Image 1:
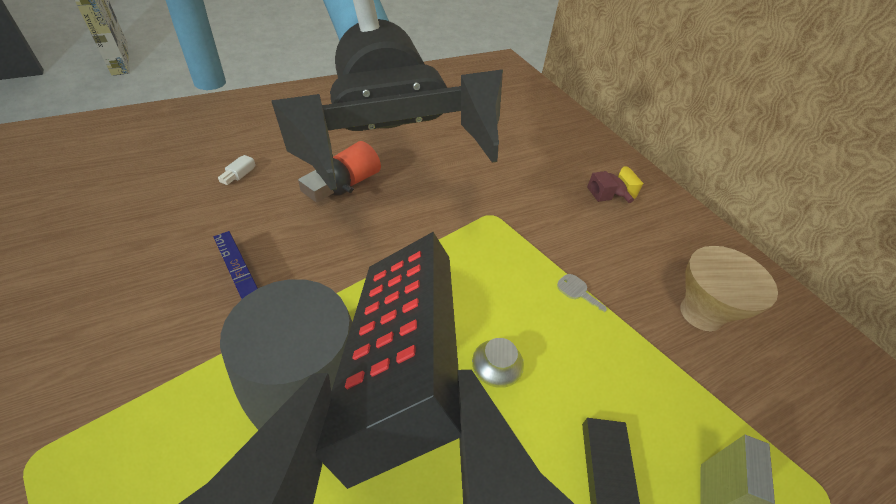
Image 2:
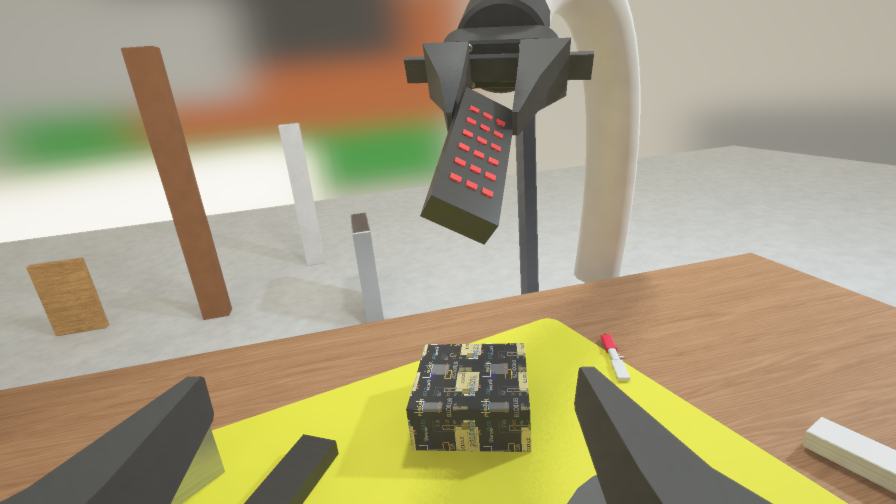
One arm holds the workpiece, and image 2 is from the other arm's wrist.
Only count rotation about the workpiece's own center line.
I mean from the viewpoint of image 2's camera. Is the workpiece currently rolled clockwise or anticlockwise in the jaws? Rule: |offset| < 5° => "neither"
clockwise
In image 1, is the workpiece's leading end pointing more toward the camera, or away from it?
away
